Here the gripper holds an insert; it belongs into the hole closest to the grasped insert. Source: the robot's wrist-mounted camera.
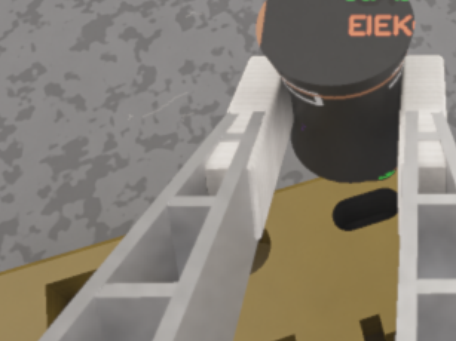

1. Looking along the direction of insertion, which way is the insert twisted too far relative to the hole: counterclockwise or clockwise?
clockwise
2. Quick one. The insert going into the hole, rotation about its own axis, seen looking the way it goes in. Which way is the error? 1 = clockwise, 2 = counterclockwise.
1
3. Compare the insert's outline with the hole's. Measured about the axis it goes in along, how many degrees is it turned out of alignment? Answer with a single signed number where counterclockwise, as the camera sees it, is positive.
-17 degrees
